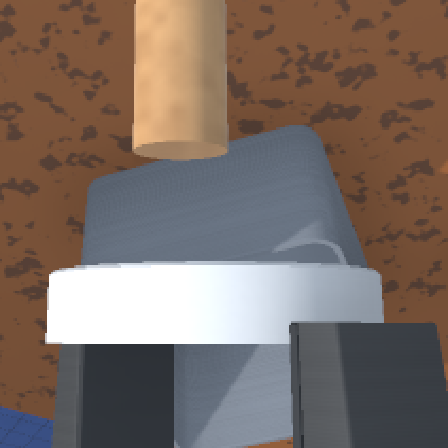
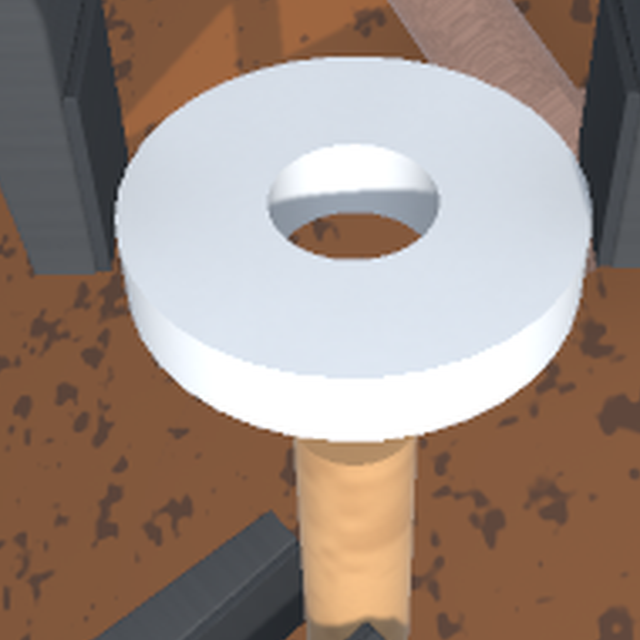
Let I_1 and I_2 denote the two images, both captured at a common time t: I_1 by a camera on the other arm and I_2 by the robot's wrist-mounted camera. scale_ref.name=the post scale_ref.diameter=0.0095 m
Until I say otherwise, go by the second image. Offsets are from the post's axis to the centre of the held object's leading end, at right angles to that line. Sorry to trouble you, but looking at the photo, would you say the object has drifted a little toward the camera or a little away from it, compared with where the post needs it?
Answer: away
